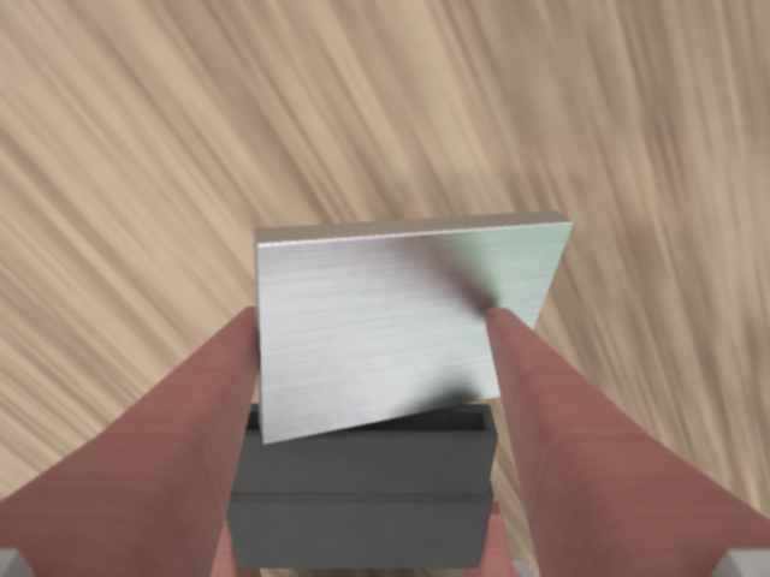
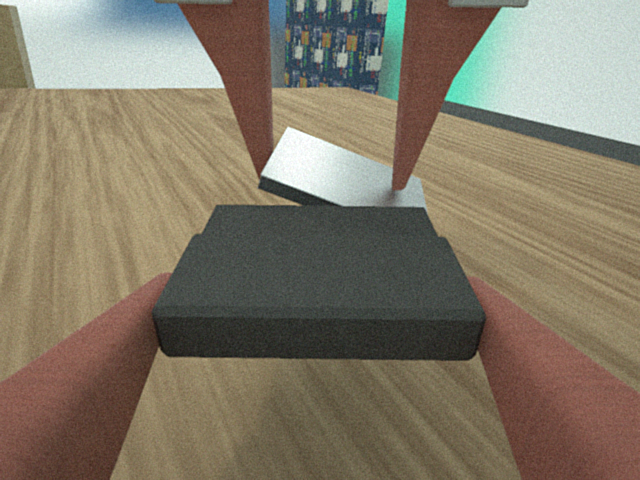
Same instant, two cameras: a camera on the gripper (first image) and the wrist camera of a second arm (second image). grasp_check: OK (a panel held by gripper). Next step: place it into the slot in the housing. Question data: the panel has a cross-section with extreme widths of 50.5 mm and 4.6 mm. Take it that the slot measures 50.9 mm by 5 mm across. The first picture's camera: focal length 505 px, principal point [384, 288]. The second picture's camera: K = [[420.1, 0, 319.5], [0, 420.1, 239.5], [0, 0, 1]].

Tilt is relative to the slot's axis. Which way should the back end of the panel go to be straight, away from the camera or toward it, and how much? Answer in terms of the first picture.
Away from the camera, 2.6 degrees.

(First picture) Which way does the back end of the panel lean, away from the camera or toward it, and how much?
Toward the camera, 2.6 degrees.
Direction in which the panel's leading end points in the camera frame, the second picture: [-0.11, 0.54, -0.84]
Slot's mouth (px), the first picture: [357, 419]

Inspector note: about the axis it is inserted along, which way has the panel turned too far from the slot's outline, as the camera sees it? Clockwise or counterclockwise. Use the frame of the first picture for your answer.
counterclockwise

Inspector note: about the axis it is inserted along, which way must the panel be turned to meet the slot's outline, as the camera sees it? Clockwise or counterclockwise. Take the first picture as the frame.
clockwise
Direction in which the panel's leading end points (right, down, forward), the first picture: [-0.12, 0.81, 0.57]

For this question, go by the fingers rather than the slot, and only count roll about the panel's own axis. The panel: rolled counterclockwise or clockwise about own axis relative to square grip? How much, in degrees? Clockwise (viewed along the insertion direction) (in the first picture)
19.3 degrees counterclockwise
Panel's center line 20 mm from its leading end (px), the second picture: [349, 183]

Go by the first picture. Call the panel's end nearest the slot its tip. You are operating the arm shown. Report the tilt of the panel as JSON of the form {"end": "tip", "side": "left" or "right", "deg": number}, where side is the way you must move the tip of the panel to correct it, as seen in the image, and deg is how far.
{"end": "tip", "side": "right", "deg": 6.0}

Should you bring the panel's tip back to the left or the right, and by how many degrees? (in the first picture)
The right, 6.0°
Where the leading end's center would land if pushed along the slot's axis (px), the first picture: [392, 420]
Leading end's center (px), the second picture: [345, 214]
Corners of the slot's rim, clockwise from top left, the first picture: [232, 409], [481, 410], [486, 429], [225, 428]
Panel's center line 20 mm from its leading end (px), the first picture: [407, 331]
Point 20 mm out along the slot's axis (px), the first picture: [355, 340]
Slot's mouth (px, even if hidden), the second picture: [320, 220]
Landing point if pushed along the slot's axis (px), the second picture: [346, 219]
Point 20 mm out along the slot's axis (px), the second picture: [320, 190]
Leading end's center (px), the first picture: [392, 408]

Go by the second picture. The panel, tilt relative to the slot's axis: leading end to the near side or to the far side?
Far side

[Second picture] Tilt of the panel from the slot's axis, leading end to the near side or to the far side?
Far side
